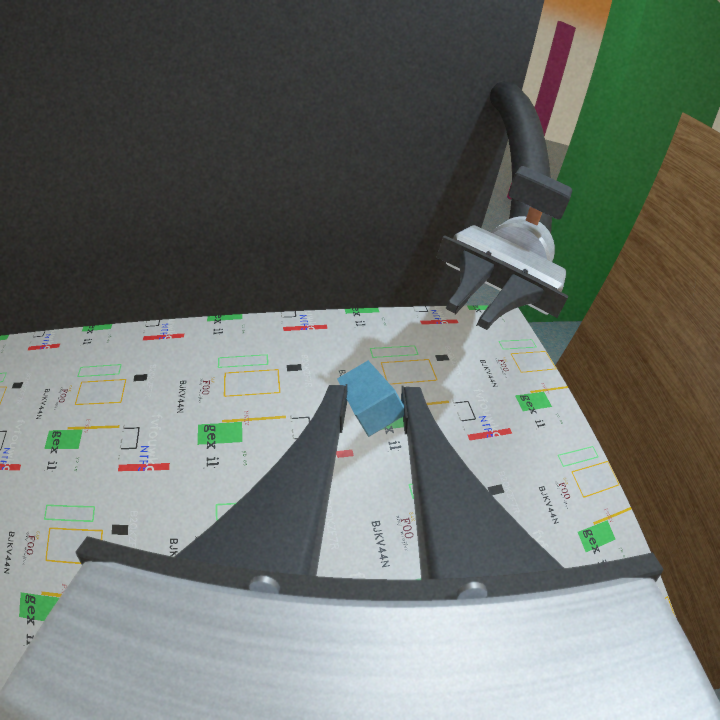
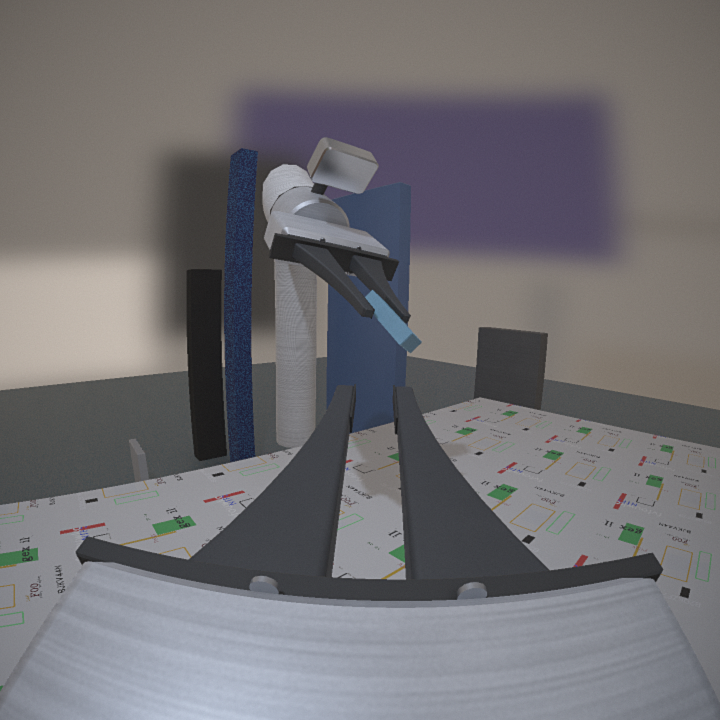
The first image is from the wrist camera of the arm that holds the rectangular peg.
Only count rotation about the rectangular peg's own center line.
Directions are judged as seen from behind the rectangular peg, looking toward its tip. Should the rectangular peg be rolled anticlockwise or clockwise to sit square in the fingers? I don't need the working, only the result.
clockwise
